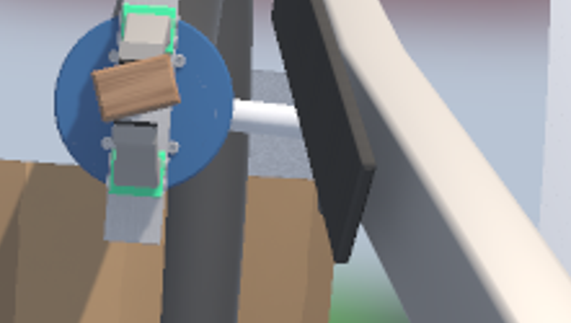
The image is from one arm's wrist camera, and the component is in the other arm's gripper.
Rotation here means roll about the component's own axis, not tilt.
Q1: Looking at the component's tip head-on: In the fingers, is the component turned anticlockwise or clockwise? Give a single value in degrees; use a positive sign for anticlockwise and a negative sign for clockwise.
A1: 18
